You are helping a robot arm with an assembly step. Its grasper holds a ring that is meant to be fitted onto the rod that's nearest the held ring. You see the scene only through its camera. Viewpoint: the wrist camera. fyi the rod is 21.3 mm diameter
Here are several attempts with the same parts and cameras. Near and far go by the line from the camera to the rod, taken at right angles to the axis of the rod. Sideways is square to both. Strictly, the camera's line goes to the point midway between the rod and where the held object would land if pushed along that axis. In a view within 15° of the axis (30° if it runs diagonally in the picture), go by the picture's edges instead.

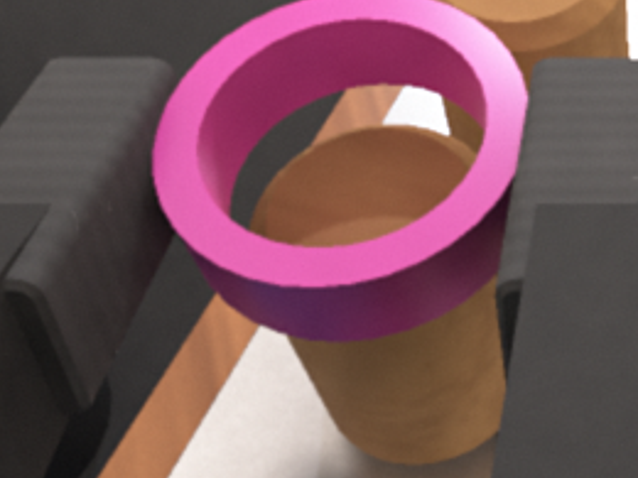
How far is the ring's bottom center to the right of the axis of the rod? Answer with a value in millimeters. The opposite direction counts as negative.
0.2

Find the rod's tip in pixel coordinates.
(371, 210)

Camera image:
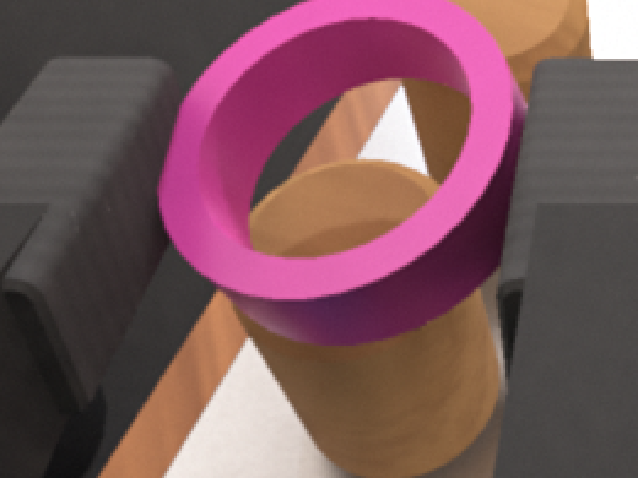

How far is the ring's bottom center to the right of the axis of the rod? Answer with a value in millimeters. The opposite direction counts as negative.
4.2

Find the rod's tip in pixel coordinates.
(342, 243)

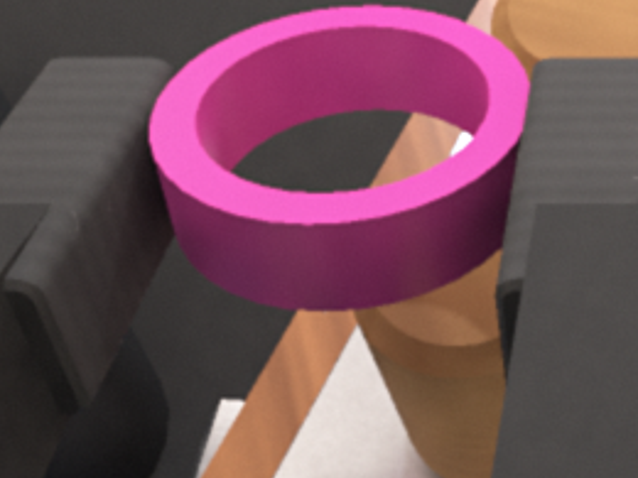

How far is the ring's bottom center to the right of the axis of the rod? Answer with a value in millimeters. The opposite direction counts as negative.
-6.6

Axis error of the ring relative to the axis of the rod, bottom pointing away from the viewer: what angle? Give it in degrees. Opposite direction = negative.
-14.7

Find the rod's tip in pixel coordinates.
(465, 256)

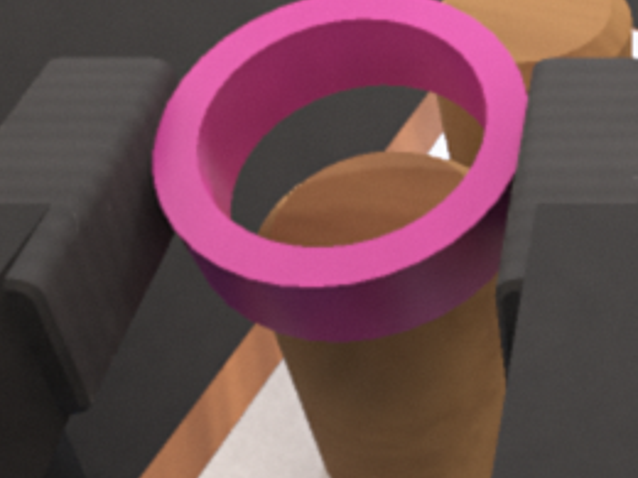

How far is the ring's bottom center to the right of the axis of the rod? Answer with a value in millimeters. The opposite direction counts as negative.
-0.1

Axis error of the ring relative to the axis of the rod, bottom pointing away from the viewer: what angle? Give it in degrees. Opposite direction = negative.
10.8

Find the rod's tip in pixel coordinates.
(375, 221)

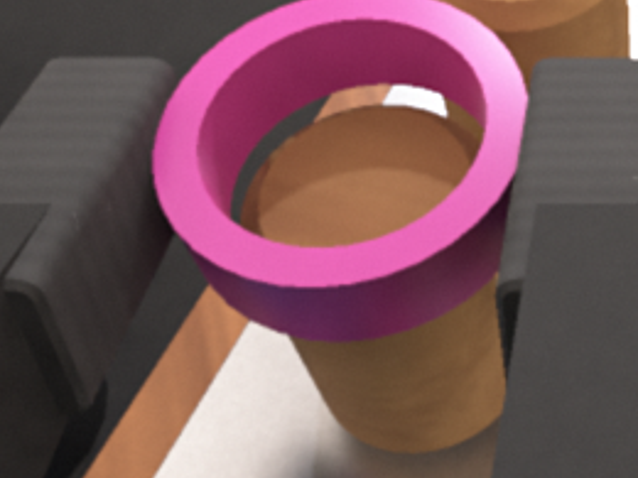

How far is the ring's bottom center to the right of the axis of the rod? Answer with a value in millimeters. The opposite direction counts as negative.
0.1

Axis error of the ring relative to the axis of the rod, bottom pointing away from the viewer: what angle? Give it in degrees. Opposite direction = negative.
0.0

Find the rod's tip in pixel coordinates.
(365, 191)

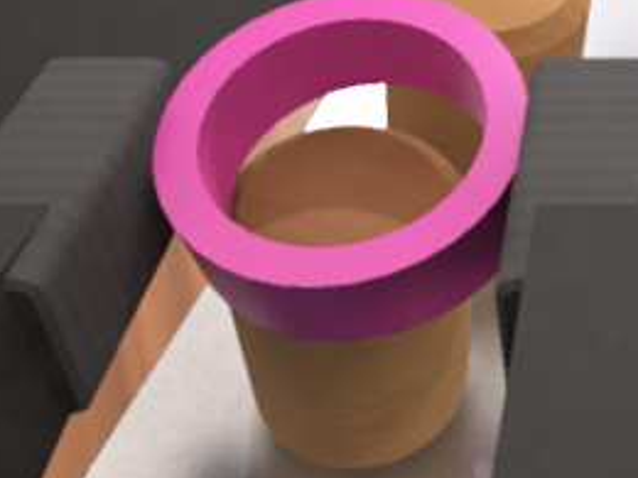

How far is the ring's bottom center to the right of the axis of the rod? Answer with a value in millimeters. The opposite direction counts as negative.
1.8

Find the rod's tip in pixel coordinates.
(345, 211)

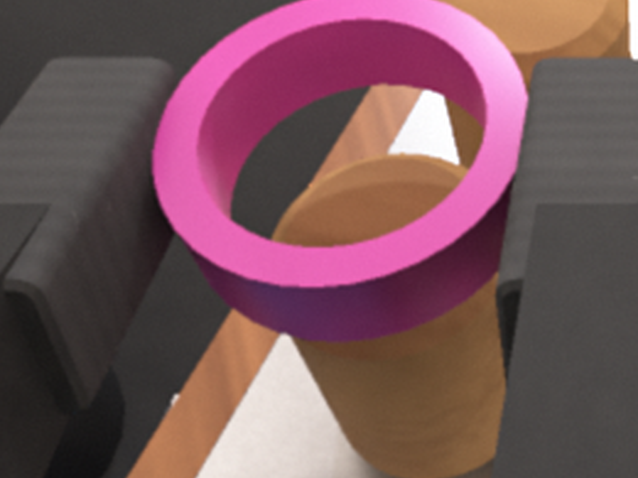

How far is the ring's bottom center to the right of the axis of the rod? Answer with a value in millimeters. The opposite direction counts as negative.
0.0

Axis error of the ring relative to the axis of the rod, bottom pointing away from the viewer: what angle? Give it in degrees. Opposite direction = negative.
0.0

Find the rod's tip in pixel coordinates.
(384, 238)

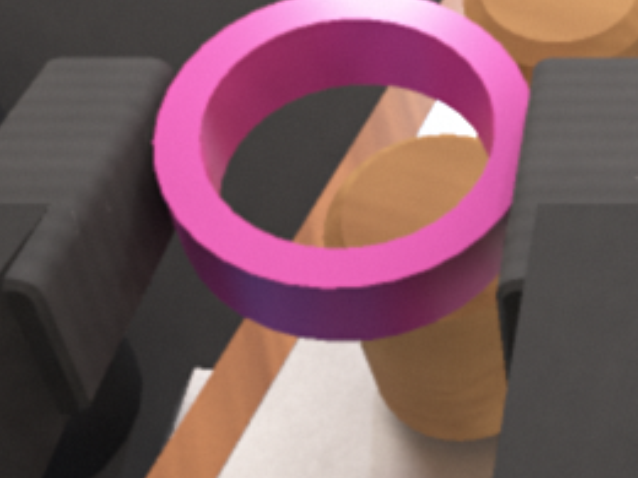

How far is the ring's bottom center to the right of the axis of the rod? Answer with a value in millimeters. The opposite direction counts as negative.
-5.7

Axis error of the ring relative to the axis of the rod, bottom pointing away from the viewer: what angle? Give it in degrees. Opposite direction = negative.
2.1

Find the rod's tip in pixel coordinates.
(434, 210)
